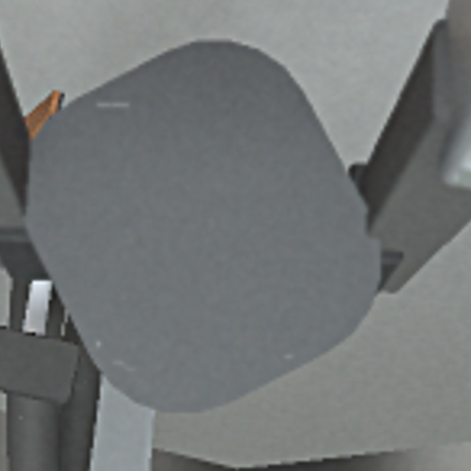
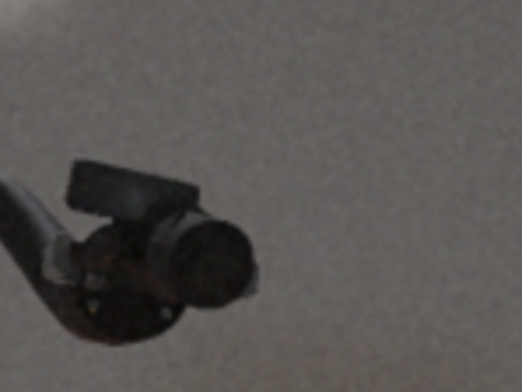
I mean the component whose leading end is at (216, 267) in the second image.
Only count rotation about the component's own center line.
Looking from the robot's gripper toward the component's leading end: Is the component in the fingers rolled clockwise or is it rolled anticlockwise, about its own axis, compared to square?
Anticlockwise
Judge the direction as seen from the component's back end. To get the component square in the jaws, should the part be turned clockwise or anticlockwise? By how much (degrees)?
Clockwise, 31°
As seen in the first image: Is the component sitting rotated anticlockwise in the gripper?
Yes
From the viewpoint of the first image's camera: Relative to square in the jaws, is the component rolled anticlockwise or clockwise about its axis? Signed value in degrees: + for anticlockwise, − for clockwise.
31
